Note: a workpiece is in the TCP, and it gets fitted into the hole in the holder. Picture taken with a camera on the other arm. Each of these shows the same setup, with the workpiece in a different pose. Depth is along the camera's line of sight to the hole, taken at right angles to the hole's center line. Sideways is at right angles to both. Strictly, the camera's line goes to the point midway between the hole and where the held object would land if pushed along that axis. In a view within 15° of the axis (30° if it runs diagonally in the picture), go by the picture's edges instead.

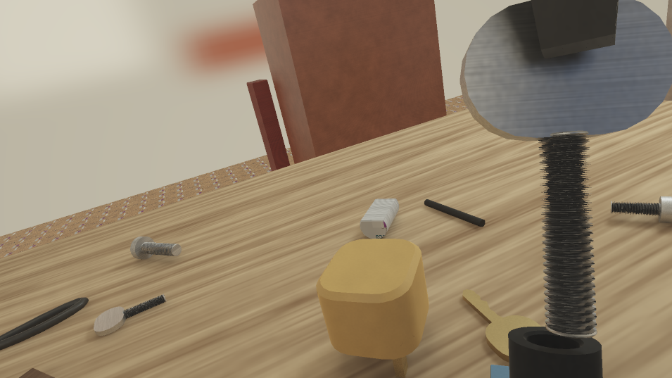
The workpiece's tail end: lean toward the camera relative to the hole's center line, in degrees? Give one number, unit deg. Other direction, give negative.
2
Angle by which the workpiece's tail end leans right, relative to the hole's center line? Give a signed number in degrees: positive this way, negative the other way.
0
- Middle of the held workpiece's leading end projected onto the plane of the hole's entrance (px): [571, 351]

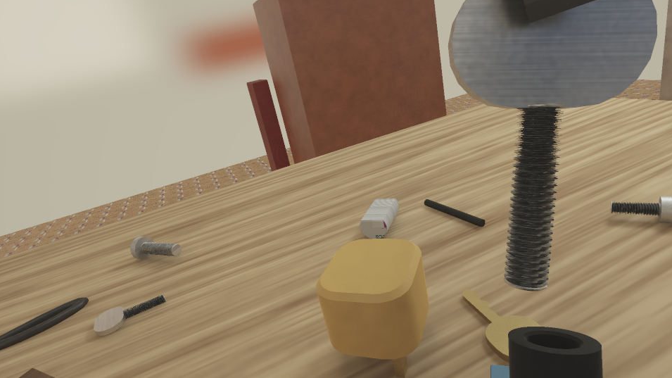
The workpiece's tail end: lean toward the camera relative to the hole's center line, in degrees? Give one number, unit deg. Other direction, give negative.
9
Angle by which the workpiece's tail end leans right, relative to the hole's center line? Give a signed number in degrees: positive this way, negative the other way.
6
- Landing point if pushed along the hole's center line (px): [526, 335]

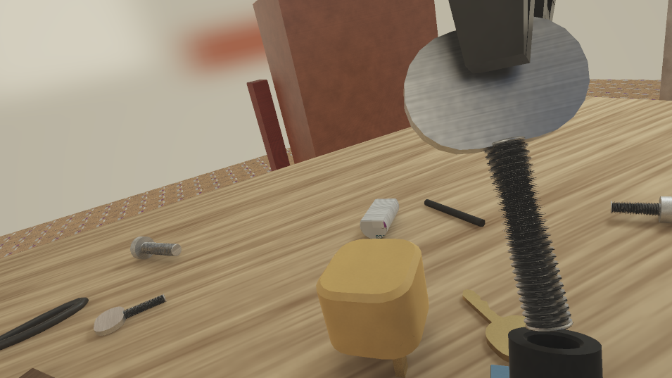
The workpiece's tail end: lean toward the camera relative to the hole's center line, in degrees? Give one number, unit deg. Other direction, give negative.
0
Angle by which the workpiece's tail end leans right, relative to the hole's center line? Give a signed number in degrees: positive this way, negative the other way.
-11
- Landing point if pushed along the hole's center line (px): [549, 348]

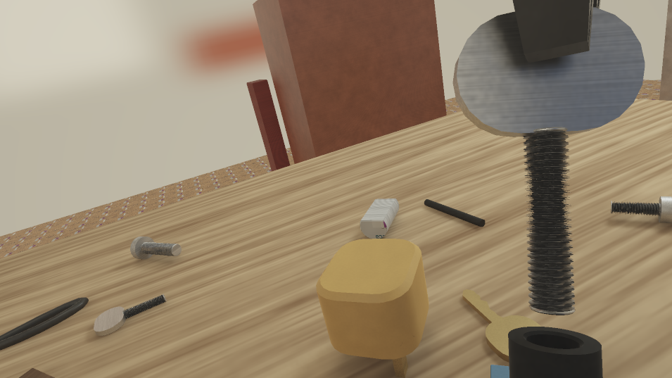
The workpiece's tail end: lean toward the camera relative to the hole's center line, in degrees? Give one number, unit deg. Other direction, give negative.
0
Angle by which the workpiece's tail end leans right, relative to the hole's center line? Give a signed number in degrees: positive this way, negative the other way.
0
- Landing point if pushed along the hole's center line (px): [552, 339]

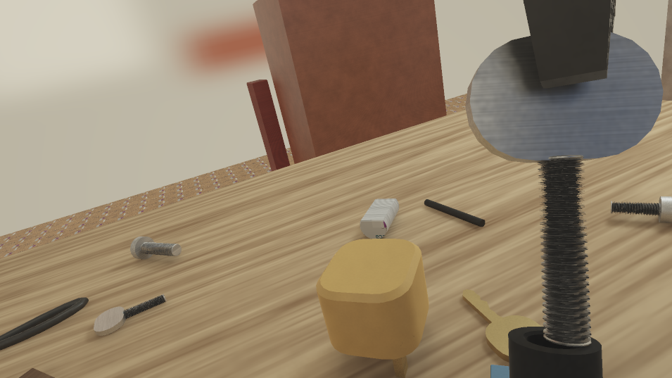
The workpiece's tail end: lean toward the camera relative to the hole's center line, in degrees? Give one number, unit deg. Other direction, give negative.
0
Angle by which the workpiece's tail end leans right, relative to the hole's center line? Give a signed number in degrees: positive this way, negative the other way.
0
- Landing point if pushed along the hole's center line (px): [566, 341]

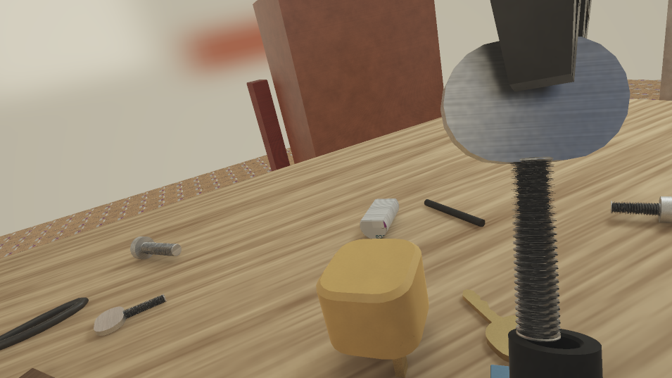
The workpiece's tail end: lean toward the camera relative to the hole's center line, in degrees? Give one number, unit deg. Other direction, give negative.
1
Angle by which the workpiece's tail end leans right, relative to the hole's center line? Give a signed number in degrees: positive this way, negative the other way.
0
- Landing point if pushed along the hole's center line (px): [538, 337]
